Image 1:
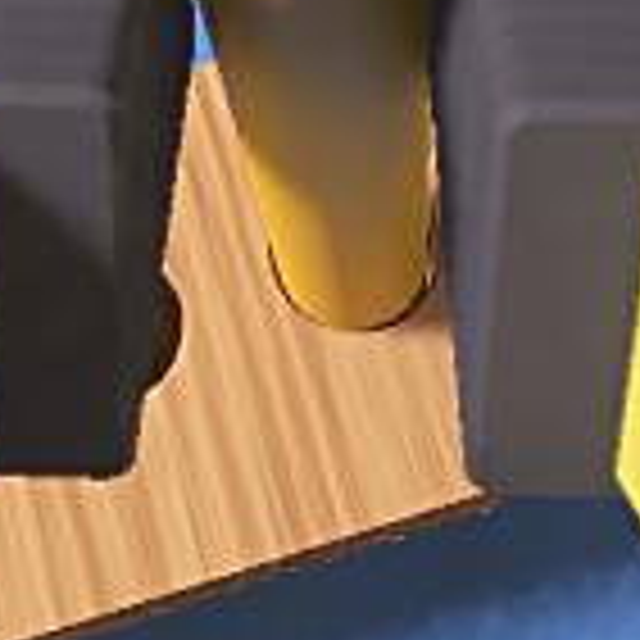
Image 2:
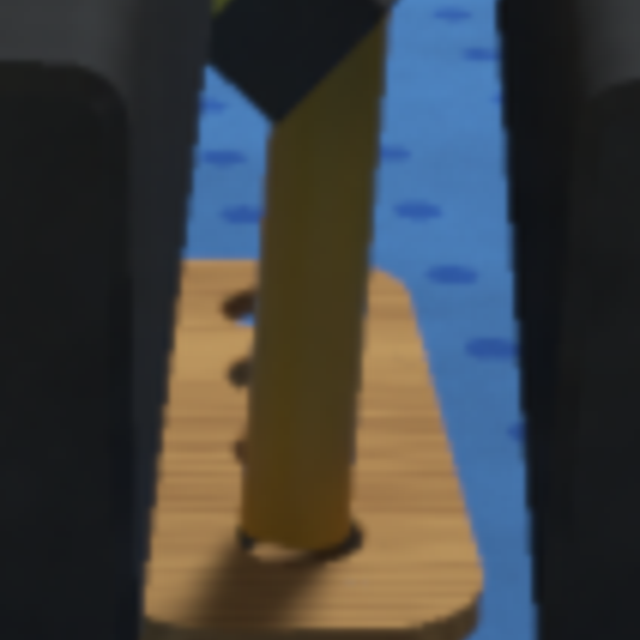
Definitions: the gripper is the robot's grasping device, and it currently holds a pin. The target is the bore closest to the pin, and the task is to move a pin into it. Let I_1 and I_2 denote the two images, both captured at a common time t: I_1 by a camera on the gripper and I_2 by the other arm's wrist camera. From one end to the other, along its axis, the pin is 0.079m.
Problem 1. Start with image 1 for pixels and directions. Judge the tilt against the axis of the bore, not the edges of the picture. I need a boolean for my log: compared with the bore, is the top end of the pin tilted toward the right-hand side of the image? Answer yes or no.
no

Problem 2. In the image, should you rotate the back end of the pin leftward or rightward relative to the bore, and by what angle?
Rightward, 4°

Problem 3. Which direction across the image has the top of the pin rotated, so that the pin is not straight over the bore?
Left

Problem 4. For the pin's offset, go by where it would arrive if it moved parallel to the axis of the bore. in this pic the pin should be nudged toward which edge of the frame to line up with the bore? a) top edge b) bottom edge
a

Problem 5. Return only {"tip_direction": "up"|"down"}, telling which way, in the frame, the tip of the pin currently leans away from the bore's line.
{"tip_direction": "down"}
